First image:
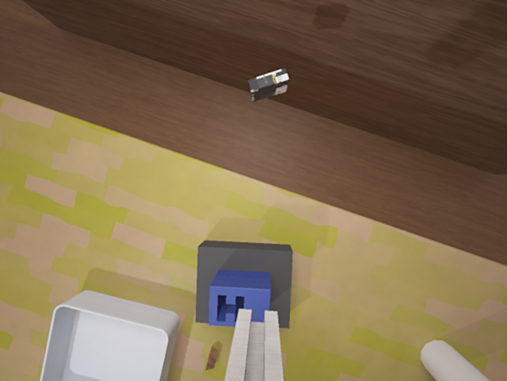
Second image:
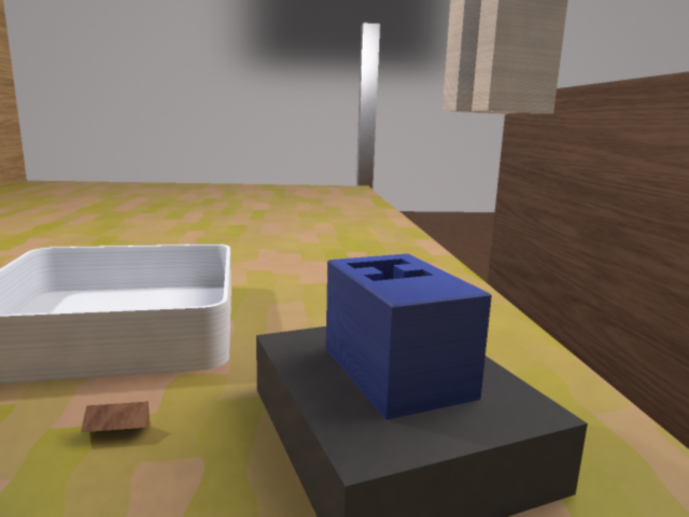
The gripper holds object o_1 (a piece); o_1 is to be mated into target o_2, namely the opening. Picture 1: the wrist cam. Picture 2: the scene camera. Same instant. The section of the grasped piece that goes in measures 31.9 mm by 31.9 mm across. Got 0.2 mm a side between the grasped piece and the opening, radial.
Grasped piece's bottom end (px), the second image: [495, 112]
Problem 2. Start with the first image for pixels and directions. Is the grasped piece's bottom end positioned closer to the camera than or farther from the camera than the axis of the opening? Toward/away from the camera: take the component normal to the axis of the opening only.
Closer
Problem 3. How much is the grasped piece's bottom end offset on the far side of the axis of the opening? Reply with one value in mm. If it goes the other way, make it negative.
-33.0
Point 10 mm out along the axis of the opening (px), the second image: [389, 249]
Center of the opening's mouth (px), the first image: [230, 308]
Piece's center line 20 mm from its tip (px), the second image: [500, 61]
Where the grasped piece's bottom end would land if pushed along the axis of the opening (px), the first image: [259, 286]
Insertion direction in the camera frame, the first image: [0.04, -0.04, 1.00]
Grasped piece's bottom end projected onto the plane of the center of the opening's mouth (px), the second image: [478, 283]
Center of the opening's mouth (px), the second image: [388, 269]
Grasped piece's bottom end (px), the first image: [257, 328]
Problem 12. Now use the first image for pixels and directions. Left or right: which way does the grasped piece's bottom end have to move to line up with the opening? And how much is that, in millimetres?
29.3 mm left
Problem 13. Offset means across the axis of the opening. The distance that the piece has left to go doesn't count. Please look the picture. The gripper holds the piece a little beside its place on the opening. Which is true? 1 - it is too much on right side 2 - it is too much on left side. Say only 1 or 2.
1
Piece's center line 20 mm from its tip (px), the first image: [256, 346]
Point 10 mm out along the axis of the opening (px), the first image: [229, 313]
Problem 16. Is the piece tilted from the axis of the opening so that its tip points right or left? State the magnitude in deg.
0°
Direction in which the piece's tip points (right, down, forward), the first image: [0.04, -0.04, 1.00]
